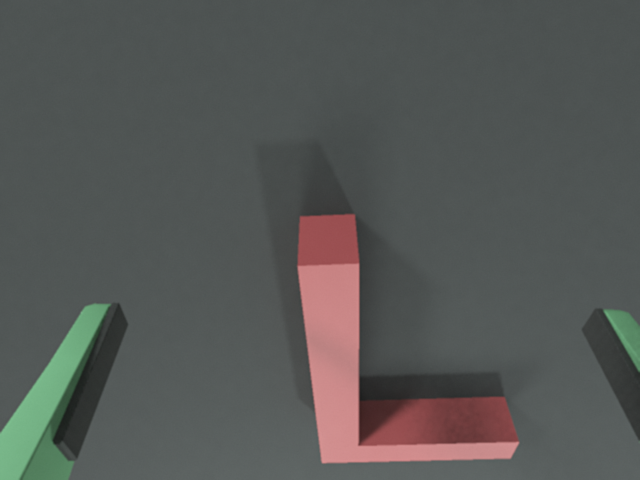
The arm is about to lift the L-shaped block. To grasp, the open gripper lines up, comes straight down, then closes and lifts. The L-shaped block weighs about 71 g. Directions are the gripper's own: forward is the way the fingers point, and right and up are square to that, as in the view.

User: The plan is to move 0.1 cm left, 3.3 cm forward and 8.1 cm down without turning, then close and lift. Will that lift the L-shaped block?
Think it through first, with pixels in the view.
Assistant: Open fingertips: (203, 377) and (463, 379)
Their height above the table: 1.7 cm
Way in: clear.
The fingers overlap it by 0.5 cm from their tips.
Width at the pads: 1.7 cm
Once gripped, the pads press on it head-on.
Weight: about 71 g
Center of mass: (372, 389), 2.5 cm horizontally from the middle of where it's gripped
The pads can hold that.
Answer: Yes.
